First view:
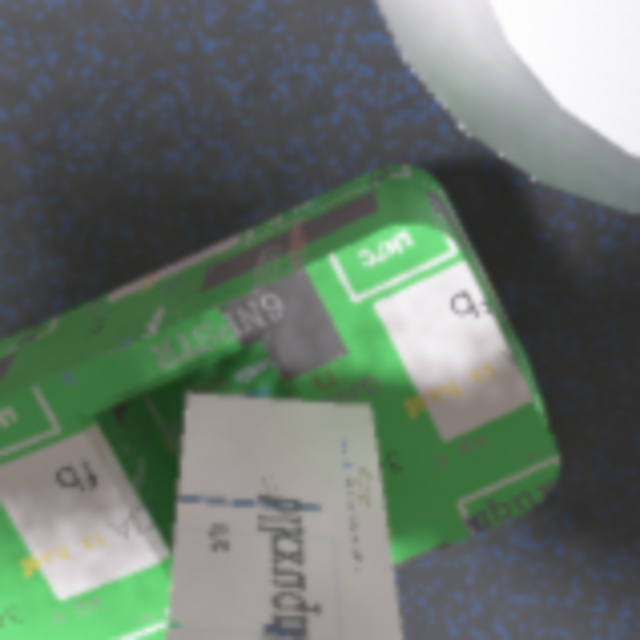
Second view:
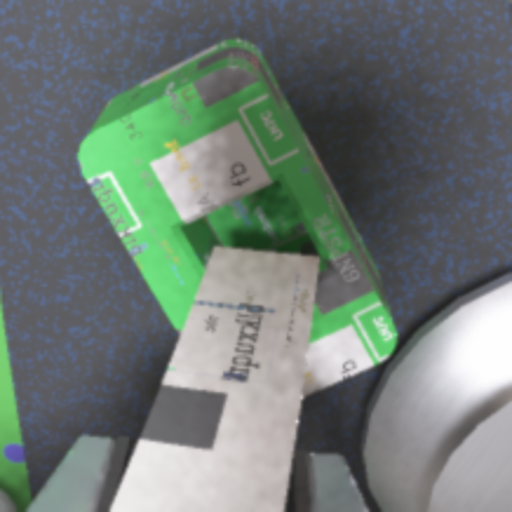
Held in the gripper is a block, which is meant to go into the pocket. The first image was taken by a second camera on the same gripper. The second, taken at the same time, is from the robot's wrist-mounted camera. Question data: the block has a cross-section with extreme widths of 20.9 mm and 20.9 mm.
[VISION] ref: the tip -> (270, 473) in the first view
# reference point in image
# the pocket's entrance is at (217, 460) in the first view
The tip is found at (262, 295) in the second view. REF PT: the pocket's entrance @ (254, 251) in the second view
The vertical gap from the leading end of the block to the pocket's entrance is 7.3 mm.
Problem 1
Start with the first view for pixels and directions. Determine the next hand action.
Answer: Tilt the block's rear end 3.3° left and 6.1° towards the camera, pivoting on its tip. Twist it 31.6° counterclockwise, as seen from its rear end. Shift the block 6.5 mm left and 2.5 mm away from the camera. Then slide it straight in.
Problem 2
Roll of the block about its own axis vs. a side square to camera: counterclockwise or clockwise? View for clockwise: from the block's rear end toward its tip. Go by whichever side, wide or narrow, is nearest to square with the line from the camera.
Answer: clockwise
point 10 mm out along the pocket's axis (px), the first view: (211, 495)
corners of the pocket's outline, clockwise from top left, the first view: (90, 418), (260, 344), (343, 500), (175, 569)
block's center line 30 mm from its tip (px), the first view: (272, 622)
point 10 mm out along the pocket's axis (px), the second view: (253, 271)
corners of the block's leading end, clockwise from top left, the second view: (218, 248), (315, 258), (305, 339), (212, 328)
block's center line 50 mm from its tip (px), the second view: (225, 443)
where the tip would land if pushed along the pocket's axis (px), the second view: (262, 279)
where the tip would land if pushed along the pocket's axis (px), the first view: (272, 448)
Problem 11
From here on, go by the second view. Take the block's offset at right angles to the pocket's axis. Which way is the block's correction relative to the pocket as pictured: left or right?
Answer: Left
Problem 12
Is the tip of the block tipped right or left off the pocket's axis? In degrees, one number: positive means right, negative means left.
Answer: 6.4
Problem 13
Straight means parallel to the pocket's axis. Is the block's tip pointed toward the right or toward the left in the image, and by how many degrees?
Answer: Toward the right, 6.4°
